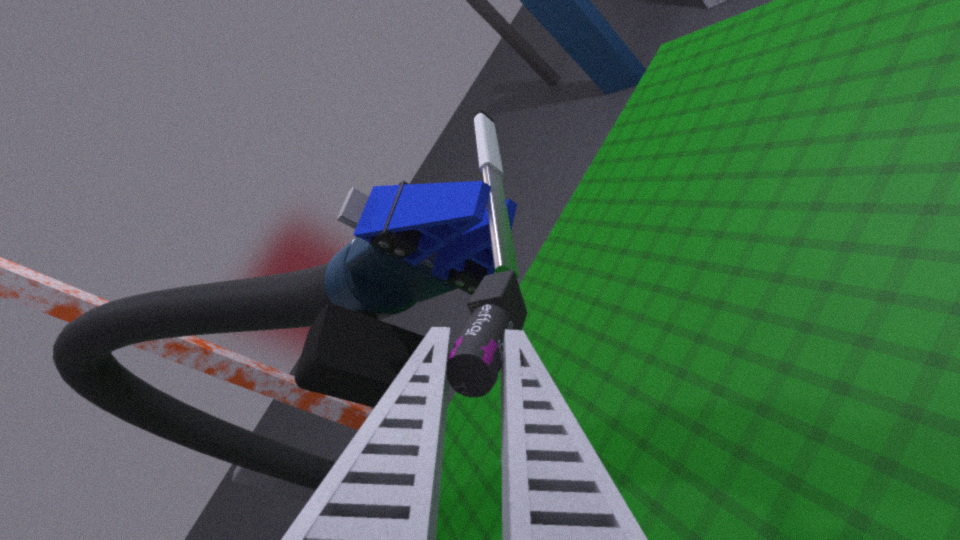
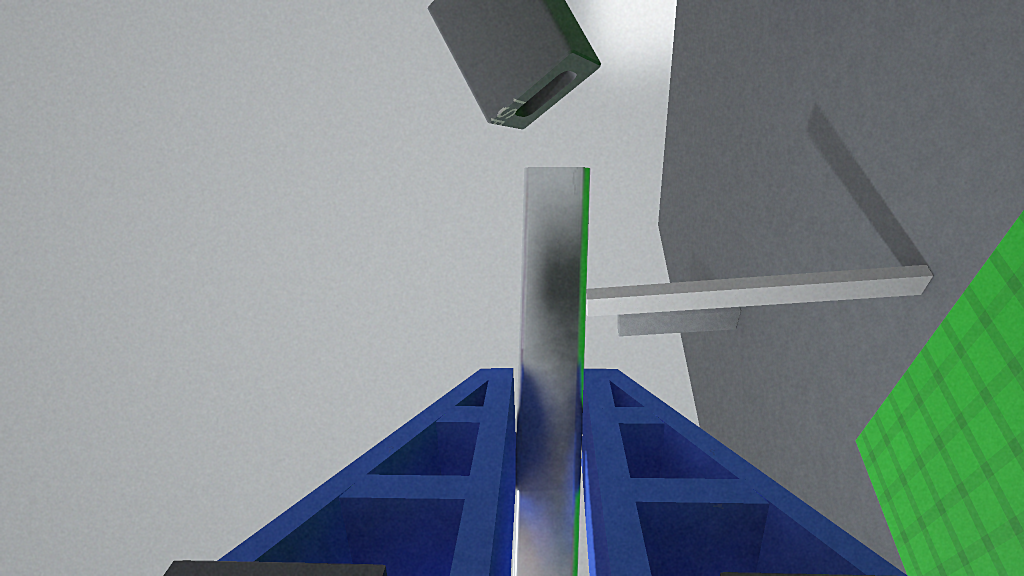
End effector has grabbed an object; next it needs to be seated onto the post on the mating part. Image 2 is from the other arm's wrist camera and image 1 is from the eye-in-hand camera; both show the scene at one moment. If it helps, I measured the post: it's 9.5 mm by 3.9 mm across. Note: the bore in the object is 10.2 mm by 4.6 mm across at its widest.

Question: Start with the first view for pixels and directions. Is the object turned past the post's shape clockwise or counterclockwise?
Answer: clockwise

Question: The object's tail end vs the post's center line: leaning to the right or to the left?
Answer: Left

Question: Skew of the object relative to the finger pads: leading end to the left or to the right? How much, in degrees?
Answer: Right, 13°

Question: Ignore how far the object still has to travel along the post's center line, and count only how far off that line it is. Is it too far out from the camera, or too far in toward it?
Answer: Too far in toward the camera, 2 mm.

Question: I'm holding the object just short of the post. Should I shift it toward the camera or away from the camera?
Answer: I should shift it away from the camera.

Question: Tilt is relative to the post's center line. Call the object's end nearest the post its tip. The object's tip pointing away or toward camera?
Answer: away

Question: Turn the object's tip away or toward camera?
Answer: toward

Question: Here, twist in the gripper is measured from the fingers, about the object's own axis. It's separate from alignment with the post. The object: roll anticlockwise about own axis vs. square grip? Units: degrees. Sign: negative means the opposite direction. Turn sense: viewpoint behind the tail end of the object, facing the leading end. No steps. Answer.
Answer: 21
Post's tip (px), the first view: x=506, y=273
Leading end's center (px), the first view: x=506, y=294
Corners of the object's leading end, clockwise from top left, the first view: x=483, y=275, x=514, y=269, x=528, y=313, x=498, y=318
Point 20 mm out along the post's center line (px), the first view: x=513, y=319
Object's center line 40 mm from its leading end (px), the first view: x=474, y=363
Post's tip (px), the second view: x=557, y=169
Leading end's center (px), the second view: x=545, y=94
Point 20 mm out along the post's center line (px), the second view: x=561, y=30
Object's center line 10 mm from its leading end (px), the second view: x=514, y=38
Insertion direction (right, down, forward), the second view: [-0.03, 1.00, 0.01]
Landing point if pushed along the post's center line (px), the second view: x=543, y=169
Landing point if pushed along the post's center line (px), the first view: x=502, y=270

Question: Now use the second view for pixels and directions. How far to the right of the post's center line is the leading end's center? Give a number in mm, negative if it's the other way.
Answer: -2

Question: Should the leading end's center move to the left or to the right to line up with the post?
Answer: Right
